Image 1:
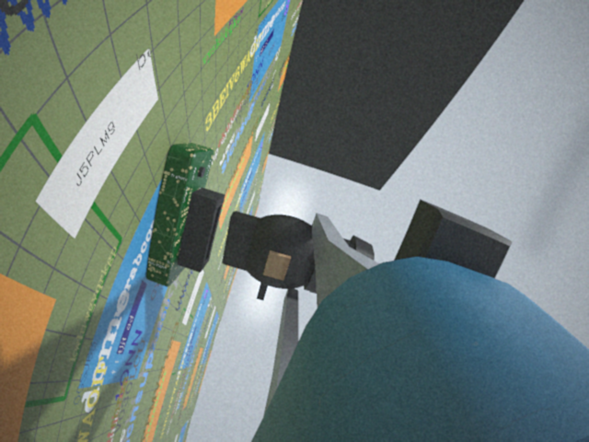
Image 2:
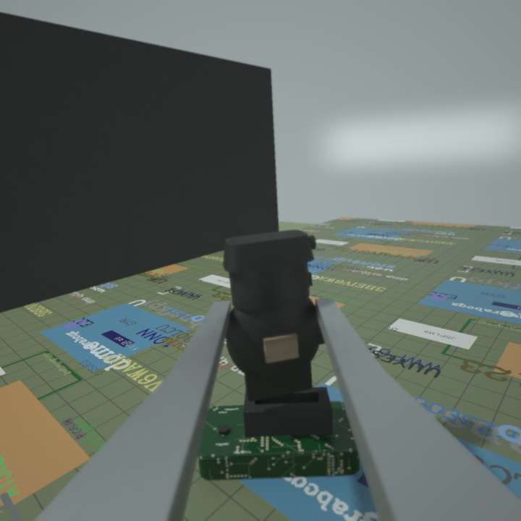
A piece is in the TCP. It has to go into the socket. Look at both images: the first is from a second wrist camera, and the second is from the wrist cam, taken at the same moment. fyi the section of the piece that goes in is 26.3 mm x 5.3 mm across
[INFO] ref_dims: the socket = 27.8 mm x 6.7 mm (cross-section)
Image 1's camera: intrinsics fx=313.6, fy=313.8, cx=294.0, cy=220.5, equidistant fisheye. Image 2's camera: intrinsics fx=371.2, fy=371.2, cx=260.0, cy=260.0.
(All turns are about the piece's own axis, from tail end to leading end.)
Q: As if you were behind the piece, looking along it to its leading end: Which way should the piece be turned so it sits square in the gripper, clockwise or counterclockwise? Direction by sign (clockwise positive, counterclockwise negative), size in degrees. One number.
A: 13
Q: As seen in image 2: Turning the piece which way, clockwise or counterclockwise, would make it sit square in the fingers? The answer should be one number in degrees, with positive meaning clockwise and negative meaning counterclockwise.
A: 13
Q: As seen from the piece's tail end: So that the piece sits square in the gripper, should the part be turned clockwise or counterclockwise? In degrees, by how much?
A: Clockwise, 13 deg
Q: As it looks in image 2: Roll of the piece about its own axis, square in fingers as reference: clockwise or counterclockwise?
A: Counterclockwise
